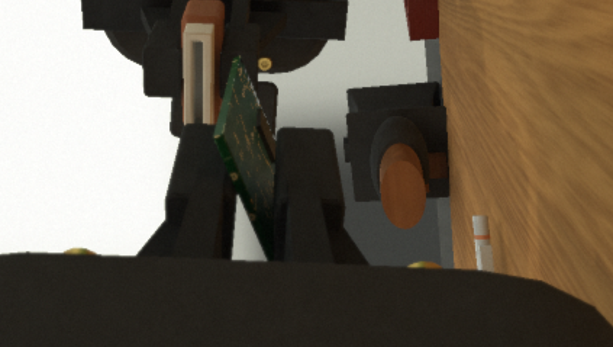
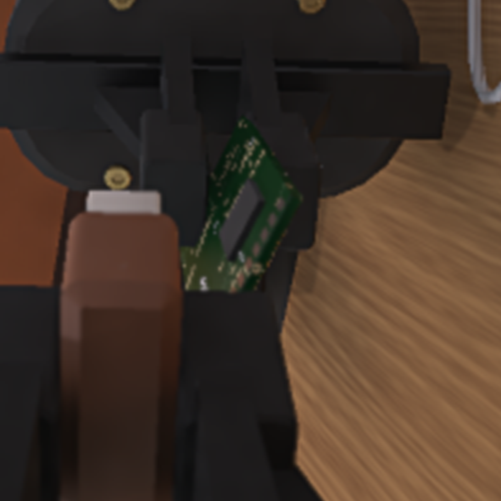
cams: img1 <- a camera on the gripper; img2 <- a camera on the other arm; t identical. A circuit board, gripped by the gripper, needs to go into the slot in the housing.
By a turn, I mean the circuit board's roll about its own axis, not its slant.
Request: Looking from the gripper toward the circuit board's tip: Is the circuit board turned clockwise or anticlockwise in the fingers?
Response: Anticlockwise
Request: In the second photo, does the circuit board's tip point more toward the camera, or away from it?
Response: Toward
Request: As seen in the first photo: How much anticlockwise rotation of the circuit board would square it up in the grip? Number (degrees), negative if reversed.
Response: -24.3
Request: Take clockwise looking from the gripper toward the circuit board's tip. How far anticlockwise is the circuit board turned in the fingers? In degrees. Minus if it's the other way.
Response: 24.3
